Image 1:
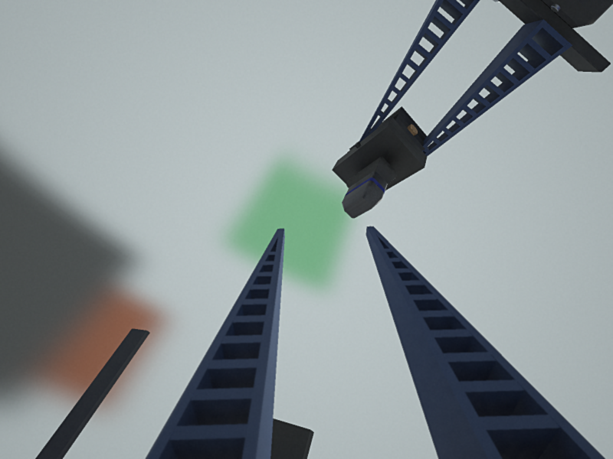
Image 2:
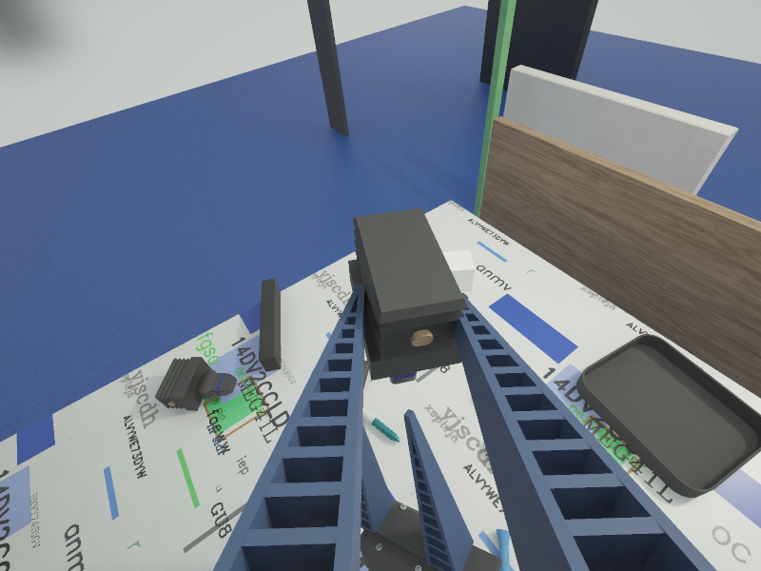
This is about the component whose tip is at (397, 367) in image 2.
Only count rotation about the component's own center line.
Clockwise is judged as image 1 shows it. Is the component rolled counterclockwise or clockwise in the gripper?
clockwise

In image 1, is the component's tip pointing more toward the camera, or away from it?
toward

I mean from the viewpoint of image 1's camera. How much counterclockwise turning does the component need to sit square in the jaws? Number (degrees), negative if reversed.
11
